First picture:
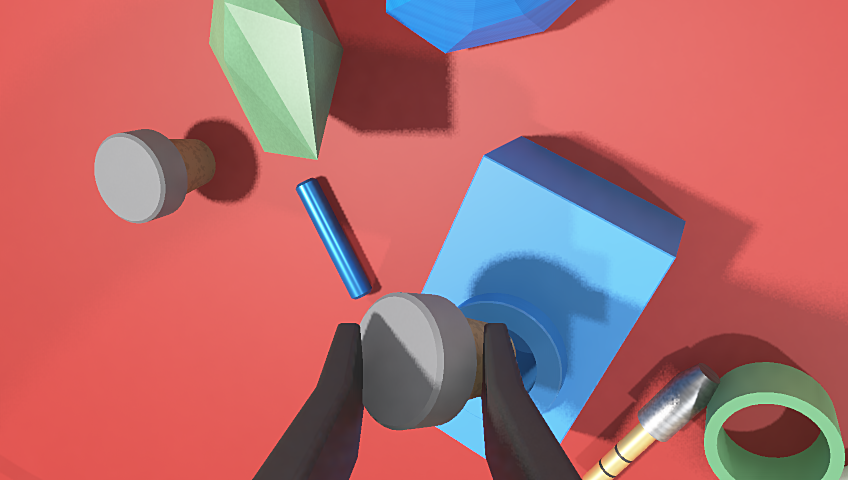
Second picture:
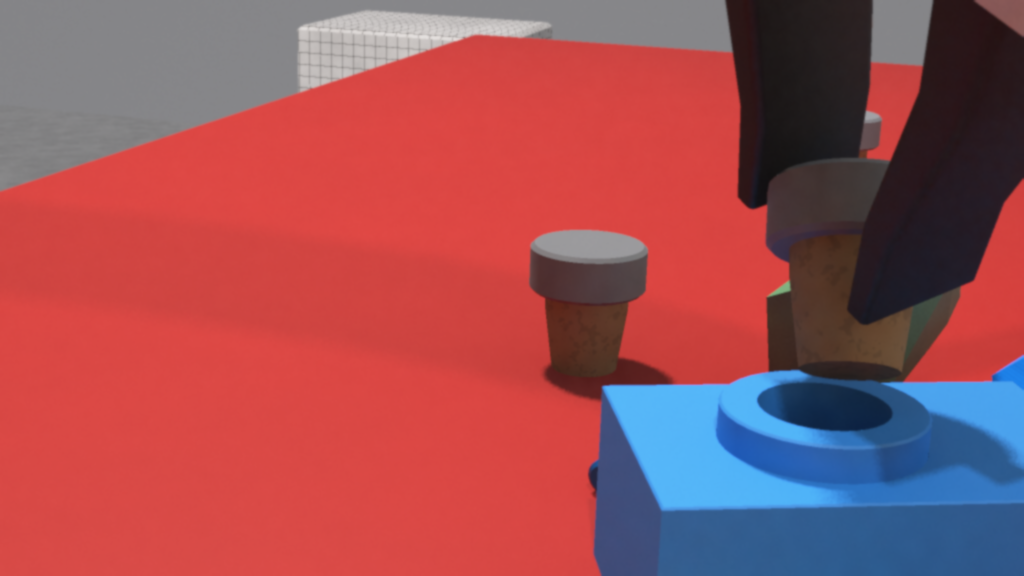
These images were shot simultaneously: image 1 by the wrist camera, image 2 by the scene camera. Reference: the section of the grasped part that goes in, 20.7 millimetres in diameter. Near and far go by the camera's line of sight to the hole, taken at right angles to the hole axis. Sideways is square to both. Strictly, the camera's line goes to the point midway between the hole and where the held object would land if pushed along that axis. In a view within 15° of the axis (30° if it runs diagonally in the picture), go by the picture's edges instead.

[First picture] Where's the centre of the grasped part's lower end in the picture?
(489, 357)
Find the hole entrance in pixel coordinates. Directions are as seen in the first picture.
(495, 364)
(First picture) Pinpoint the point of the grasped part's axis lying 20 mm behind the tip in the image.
(431, 359)
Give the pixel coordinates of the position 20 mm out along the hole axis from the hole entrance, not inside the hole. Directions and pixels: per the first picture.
(467, 402)
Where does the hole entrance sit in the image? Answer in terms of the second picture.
(824, 405)
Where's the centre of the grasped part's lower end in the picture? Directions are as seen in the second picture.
(849, 371)
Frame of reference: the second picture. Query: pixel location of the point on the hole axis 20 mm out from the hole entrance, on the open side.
(836, 287)
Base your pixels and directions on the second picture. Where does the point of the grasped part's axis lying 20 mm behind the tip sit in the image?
(853, 252)
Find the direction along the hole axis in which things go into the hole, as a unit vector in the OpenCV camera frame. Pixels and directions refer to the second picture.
[-0.03, 0.96, 0.29]
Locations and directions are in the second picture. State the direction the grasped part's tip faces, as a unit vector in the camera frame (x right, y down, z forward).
[-0.09, 0.97, -0.23]
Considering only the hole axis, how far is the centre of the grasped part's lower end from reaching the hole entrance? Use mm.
5.4 mm
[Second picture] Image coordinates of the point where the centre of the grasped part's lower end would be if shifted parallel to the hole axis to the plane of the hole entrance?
(846, 402)
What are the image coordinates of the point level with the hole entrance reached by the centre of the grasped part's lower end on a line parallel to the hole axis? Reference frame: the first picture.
(496, 348)
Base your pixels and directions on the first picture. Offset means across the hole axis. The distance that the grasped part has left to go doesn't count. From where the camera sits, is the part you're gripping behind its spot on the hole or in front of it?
In front
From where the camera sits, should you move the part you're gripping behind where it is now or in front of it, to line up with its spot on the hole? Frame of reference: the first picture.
Behind
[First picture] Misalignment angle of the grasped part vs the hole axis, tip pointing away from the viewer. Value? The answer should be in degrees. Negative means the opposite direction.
3.6
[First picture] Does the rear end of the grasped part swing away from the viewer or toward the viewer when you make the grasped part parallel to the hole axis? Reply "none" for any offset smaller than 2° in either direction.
away
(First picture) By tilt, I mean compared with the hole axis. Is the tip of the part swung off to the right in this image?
Yes.
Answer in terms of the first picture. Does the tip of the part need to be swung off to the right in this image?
No.
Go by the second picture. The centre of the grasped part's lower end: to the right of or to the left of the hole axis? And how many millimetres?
3.4 mm right
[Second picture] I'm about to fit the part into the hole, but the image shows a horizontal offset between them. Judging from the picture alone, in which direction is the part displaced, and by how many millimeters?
Right, 3.4 mm.
